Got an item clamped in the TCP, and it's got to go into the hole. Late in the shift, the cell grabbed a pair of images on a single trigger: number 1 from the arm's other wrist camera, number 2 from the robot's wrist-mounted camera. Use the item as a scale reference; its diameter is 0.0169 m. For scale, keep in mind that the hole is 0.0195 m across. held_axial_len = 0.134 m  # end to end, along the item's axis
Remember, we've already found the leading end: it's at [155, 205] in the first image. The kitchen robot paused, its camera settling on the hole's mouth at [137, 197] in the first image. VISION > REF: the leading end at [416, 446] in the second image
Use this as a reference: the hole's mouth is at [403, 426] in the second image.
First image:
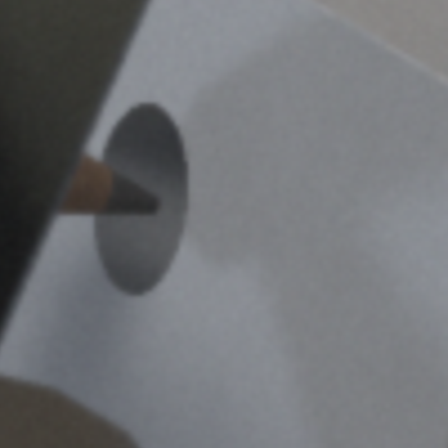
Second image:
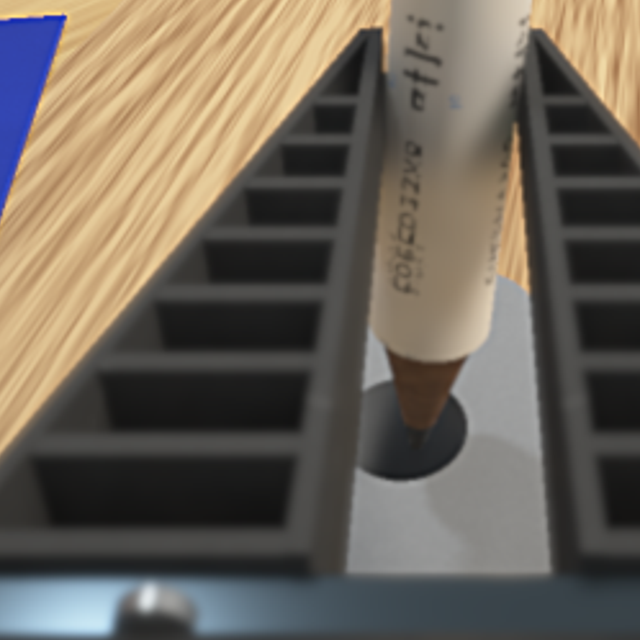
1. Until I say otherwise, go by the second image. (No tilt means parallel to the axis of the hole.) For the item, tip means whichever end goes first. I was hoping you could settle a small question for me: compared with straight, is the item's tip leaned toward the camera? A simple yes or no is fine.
Yes
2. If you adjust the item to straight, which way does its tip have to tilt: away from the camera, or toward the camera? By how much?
Away from the camera, 6 degrees
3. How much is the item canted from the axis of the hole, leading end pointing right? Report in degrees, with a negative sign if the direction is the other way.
-6
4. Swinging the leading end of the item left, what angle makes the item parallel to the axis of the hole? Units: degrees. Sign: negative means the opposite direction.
-6
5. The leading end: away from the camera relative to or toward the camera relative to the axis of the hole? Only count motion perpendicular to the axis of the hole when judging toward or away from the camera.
Toward
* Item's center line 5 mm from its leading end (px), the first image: [107, 192]
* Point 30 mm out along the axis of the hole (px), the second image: [398, 278]
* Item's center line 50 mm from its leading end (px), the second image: [445, 154]
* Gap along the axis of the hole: 0.3 mm
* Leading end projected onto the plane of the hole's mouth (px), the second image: [416, 447]
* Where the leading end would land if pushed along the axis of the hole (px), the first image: [158, 206]
